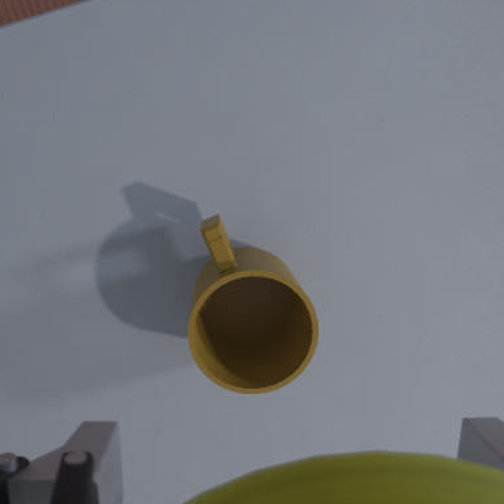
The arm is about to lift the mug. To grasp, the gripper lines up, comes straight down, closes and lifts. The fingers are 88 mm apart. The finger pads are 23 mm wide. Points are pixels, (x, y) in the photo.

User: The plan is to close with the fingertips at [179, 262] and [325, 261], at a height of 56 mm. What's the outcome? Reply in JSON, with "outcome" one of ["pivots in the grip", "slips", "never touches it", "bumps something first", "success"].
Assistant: {"outcome": "success"}
